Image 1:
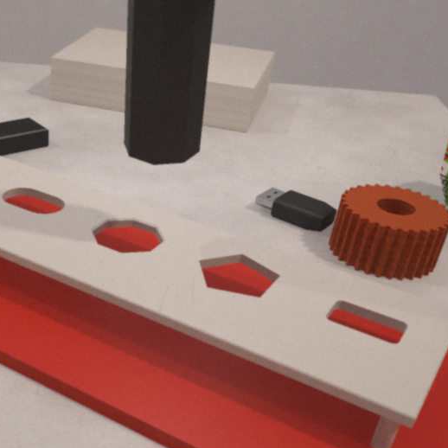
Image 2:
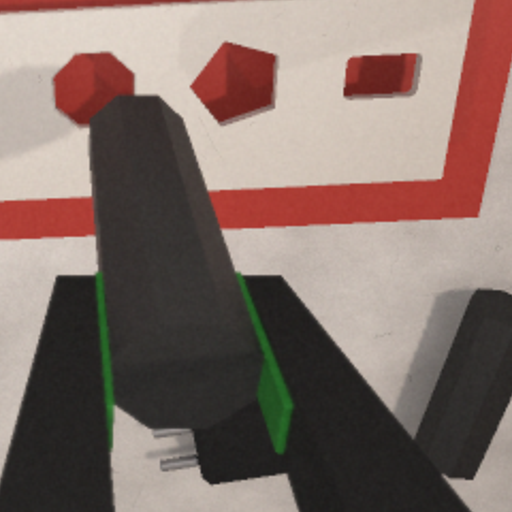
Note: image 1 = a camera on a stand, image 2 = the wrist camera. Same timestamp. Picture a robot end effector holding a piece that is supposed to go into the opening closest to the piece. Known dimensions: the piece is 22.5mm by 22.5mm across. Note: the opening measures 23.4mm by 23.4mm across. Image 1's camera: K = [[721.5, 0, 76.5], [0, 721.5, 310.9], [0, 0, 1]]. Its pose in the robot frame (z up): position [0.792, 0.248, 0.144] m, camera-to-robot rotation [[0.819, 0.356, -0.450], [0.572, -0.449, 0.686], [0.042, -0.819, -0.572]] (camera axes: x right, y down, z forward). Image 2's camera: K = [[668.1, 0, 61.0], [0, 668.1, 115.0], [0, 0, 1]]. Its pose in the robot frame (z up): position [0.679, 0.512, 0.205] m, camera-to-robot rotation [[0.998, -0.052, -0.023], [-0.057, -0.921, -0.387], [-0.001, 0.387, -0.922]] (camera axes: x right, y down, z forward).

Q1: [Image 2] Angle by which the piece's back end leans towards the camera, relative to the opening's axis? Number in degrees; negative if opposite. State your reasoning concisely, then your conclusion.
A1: If it were straight, the piece would be seen about 25° from end-on
It's seen about 31° from end-on
Its back end leans 31 - 25 = 6° farther from the camera, so its leading end points closer to the camera
=> -6

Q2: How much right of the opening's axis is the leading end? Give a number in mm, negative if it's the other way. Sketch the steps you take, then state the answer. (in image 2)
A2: Leading end at [135, 135], opening at [94, 92]
Gap along the axis ≈ 34.1 mm
Pushed straight in, it lands at [123, 87]
Its miss has a component of 29.6 px right
Scale that way ≈ 3.44 px/mm
Offset = 29.6 / 3.44 = 8.6 mm
=> 8.6

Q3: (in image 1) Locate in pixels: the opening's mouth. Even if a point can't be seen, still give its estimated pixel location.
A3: [127, 234]

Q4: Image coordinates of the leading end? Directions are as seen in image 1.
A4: [161, 147]

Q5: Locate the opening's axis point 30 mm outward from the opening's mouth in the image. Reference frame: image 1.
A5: [135, 153]

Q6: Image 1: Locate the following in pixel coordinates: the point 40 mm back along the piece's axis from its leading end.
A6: [169, 17]

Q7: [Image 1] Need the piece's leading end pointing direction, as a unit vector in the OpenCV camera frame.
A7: [0.02, 0.77, 0.64]

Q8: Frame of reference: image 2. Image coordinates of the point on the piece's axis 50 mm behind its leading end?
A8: [164, 277]

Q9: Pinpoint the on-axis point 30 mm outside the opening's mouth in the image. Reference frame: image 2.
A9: [99, 134]

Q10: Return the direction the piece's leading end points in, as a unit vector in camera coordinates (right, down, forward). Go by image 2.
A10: [-0.01, -0.48, 0.88]

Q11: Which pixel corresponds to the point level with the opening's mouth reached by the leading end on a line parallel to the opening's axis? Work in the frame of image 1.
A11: [150, 241]
